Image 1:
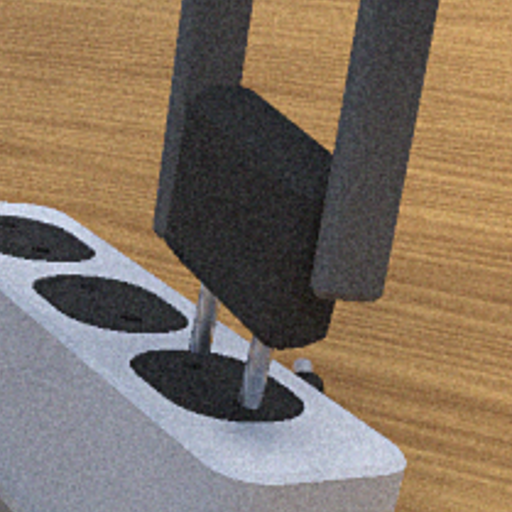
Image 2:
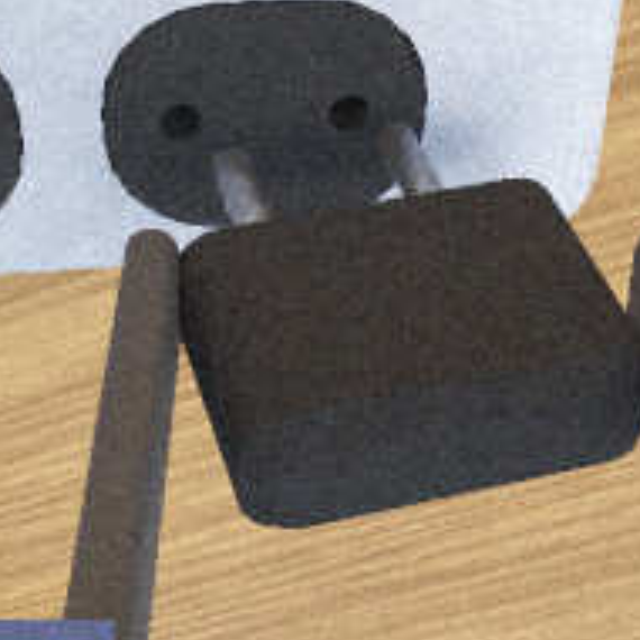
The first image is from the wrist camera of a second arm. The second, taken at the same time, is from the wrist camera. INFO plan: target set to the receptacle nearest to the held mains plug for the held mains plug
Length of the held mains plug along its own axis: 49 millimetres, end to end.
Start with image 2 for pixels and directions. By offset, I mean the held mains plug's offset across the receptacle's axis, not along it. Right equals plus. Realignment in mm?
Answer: -4.3 mm

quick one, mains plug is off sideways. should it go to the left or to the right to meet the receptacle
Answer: to the left

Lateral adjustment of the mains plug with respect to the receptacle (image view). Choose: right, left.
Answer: Left

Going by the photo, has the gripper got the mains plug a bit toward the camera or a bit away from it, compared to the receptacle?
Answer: A bit away from the camera, 3.0 mm.

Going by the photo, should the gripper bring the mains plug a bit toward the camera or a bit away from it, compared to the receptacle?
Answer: A bit toward the camera, 3.0 mm.

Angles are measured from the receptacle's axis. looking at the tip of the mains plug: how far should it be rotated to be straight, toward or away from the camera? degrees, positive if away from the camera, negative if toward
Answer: +6°

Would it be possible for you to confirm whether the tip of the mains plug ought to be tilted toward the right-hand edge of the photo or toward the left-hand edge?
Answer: It ought to be tilted toward the right-hand edge.

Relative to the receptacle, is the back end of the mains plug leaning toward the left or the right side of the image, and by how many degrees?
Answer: Toward the right side, 8 degrees

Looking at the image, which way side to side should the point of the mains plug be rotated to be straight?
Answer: Right
